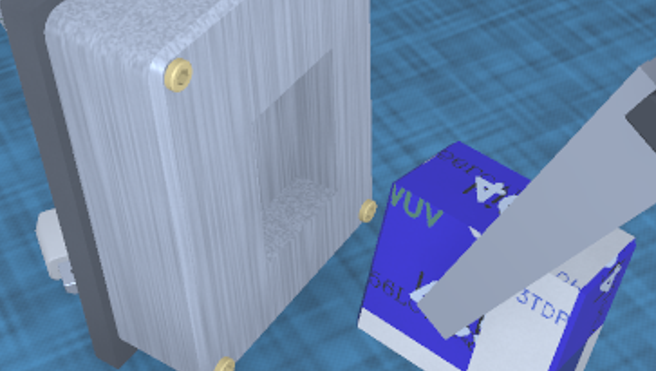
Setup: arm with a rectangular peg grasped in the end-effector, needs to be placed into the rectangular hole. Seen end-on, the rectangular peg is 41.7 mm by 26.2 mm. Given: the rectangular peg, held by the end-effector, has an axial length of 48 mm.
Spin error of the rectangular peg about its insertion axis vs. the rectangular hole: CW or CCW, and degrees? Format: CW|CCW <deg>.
CW 14

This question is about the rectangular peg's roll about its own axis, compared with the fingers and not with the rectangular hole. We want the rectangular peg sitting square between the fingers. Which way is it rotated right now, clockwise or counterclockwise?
Right now it's rotated counterclockwise, by 2°.

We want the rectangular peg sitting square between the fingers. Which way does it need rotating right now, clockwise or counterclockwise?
It needs rotating clockwise, by 2°.

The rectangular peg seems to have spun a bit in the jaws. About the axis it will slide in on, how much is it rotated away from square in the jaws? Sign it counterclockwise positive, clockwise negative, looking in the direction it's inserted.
2°

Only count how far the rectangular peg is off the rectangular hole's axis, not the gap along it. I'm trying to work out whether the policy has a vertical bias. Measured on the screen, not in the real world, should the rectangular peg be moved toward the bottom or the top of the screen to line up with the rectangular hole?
Top

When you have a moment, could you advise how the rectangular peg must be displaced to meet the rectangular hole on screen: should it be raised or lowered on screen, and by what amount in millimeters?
Raised, 5.4 mm

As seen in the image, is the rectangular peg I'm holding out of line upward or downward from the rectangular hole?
downward

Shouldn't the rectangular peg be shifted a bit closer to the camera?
Yes

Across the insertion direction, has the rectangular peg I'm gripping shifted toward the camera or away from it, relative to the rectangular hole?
It has shifted away from the camera.

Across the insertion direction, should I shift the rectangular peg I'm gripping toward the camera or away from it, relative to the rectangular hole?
I should shift it toward the camera.

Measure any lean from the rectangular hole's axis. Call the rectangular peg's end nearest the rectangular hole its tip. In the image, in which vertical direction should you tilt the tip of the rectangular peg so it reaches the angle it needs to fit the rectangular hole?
Down

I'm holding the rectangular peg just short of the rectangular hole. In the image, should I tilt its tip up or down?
Down
